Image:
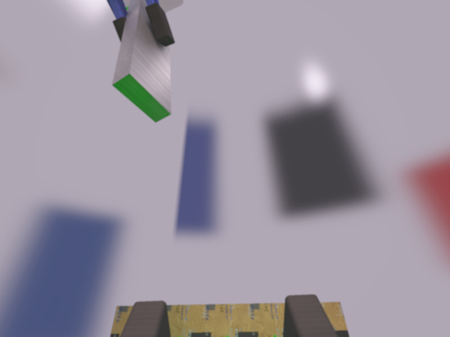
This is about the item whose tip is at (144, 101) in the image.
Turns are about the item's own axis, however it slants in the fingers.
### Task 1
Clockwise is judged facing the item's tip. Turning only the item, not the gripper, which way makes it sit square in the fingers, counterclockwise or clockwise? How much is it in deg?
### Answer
11° clockwise

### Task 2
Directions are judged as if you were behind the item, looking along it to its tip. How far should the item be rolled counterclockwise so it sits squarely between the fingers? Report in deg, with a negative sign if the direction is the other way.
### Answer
11
